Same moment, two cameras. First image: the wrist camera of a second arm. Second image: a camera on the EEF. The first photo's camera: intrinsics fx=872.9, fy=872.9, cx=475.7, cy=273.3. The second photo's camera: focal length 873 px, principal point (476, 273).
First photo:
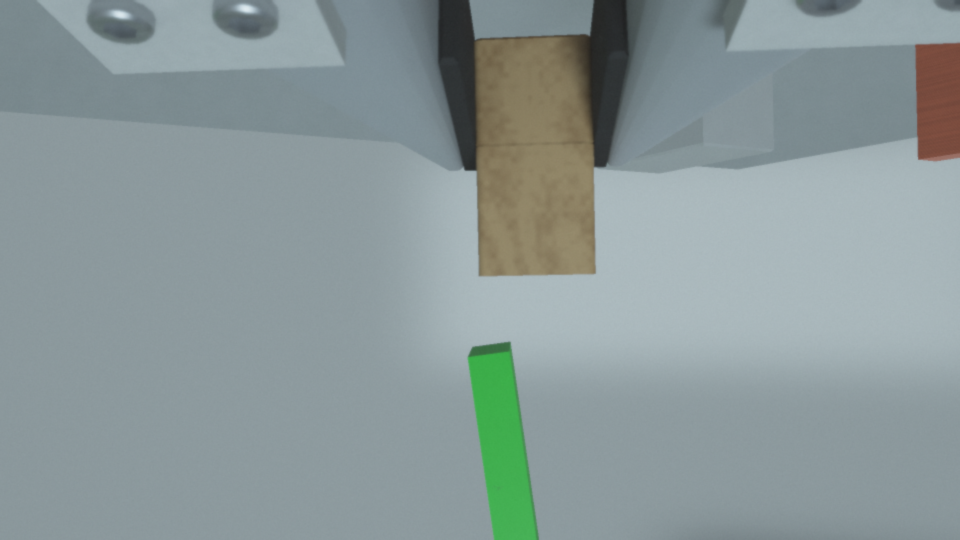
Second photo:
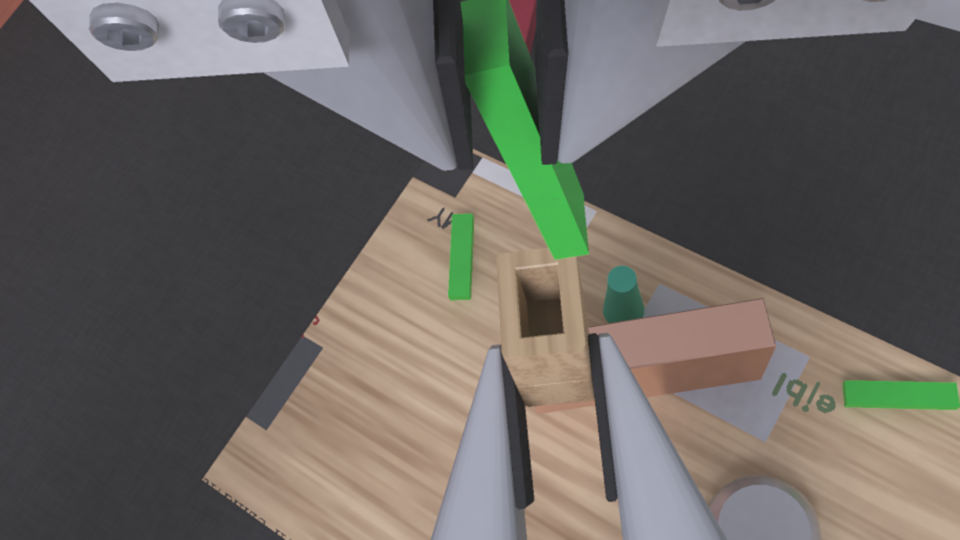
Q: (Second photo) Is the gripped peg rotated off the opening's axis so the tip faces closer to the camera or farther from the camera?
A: Closer

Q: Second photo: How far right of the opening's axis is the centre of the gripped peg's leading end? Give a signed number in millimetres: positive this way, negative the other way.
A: 7

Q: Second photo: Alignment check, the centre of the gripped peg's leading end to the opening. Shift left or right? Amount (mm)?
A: Left, 7 mm

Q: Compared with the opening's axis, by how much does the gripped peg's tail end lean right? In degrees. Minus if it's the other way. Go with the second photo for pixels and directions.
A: -7

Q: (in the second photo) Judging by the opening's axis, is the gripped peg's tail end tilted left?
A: Yes

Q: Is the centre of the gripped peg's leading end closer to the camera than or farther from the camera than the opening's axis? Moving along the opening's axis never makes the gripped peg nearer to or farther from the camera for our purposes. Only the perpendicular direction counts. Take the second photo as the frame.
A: Farther
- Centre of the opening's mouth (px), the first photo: (537, 273)
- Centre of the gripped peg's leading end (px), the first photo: (490, 348)
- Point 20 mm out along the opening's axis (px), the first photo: (540, 437)
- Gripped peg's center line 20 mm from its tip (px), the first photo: (511, 499)
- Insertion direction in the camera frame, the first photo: [-0.02, -1.00, -0.02]
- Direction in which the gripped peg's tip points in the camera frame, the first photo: [-0.14, -0.99, -0.03]
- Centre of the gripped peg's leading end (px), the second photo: (569, 226)
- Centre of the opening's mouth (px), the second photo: (539, 299)
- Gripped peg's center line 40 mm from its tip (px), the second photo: (495, 58)
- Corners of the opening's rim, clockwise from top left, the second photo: (516, 268), (557, 264), (563, 332), (520, 337)
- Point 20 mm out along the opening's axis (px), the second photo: (522, 242)
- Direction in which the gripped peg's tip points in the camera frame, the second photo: [0.30, 0.43, 0.85]
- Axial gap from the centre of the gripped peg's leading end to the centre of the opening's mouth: 10 mm
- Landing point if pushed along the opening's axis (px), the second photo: (574, 255)
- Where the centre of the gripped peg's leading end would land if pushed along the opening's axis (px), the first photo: (488, 272)
